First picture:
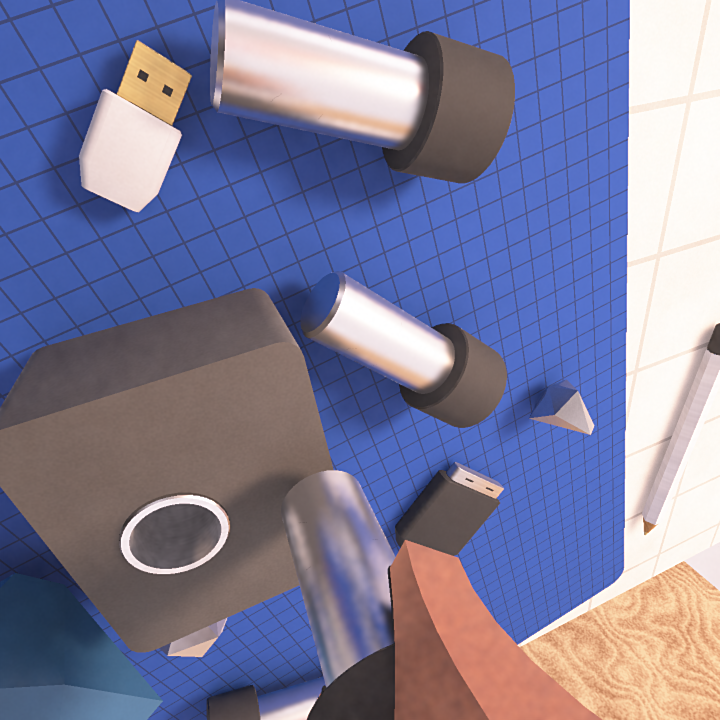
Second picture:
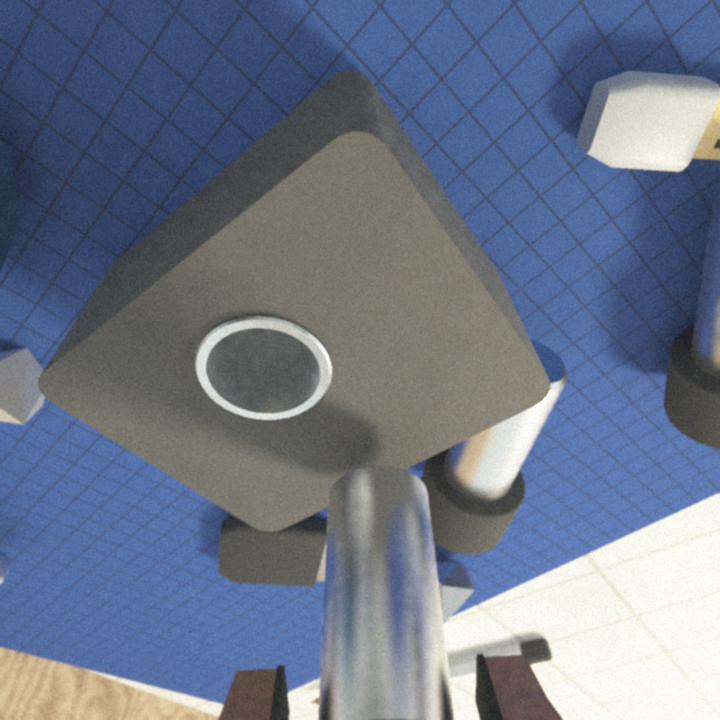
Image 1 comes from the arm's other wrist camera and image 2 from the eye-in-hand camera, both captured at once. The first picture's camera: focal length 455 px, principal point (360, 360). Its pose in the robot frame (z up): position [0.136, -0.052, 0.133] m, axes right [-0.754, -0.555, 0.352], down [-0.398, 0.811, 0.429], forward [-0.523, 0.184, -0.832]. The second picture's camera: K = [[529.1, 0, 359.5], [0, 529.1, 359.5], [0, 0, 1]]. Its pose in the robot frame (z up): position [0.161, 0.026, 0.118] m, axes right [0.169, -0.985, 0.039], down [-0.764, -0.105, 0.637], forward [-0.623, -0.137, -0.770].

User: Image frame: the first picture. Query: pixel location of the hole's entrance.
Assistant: (176, 537)

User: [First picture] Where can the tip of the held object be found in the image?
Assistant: (321, 499)

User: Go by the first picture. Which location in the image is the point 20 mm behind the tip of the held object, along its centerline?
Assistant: (345, 565)

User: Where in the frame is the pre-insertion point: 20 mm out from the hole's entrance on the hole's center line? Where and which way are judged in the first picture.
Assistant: (178, 608)

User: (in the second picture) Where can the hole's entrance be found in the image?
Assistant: (263, 373)

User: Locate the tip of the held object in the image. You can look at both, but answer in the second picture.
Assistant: (377, 493)

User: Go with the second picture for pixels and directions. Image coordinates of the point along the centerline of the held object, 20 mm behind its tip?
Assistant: (381, 582)

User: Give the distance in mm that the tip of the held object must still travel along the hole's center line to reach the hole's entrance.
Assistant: 6.9 mm

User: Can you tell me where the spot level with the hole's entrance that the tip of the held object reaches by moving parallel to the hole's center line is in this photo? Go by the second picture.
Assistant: (375, 467)

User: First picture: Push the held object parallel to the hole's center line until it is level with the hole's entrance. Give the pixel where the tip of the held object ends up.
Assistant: (313, 482)

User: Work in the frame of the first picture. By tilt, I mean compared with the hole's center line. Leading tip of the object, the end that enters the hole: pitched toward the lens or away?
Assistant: Toward the lens

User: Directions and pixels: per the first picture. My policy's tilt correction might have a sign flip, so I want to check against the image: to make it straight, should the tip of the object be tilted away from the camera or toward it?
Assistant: The tip should be tilted away from the camera.

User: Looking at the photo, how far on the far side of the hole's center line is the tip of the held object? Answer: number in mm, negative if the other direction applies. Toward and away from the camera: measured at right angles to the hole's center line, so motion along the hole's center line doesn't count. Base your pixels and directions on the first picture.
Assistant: -5.1

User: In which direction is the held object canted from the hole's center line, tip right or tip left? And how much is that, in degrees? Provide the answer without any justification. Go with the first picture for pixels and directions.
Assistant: 1° right

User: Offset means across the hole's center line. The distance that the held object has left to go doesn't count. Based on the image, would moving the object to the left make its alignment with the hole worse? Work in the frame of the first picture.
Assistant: No

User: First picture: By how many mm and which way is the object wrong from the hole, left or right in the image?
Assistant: 35.7 mm right

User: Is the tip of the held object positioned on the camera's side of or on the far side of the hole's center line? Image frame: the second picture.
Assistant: far side

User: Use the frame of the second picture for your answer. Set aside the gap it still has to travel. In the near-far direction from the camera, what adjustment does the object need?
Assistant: Move it nearer the camera.
